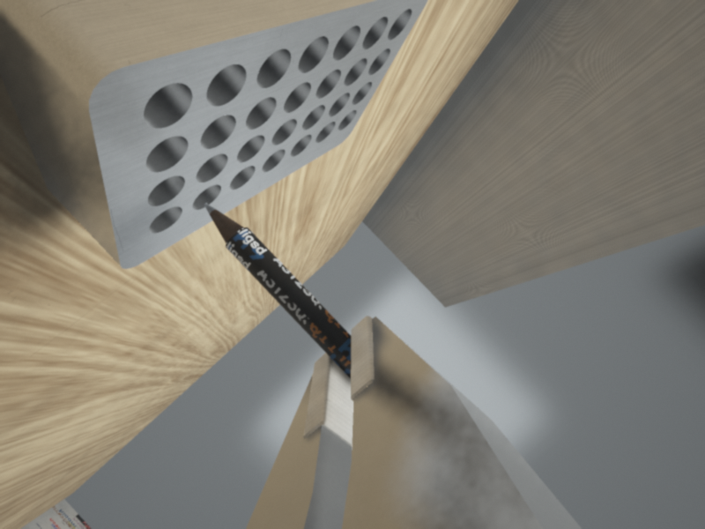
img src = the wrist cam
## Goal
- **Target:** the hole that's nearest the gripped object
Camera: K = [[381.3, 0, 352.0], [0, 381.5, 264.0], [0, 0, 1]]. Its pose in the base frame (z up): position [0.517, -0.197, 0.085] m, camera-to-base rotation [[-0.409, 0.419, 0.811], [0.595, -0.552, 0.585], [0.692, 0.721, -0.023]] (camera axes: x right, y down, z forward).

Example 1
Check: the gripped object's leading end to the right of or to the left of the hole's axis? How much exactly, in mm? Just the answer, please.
Right, 5.0 mm

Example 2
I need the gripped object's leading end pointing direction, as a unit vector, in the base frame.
[0.00, 0.00, -1.00]

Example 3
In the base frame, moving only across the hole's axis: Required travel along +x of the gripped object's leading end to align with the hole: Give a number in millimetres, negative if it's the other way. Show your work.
Move right ≈ -5.0 mm, along [-0.42, 0.91, 0.00]
Move to the far side ≈ 0.9 mm, along [0.91, 0.42, 0.00]
x: -5.0 × -0.42 + 0.9 × 0.91 = 2.9 mm
=> 2.9

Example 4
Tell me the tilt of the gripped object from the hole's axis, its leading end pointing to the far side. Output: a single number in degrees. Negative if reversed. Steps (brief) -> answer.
If it were straight, the gripped object would be seen about 68° from end-on
It's seen about 68° from end-on
Its tail end leans 68 - 68 = 0°
=> 0

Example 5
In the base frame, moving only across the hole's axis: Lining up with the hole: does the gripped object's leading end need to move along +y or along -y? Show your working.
Move right ≈ -5.0 mm, along [-0.42, 0.91, 0.00]
Move to the far side ≈ 0.9 mm, along [0.91, 0.42, 0.00]
y: -5.0 × 0.91 + 0.9 × 0.42 = -4.2 mm
=> -y

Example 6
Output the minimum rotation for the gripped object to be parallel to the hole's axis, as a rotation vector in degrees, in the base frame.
[0, 0, 0]

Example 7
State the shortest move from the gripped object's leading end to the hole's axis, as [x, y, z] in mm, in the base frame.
[2.9, -4.2, 0.0]
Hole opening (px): (166, 191)
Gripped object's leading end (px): (205, 203)
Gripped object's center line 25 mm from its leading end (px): (268, 270)
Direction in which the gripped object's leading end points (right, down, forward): [-0.69, -0.72, 0.02]
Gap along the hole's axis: 9.7 mm
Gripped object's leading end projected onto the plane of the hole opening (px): (180, 178)
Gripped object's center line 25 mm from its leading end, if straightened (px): (268, 270)
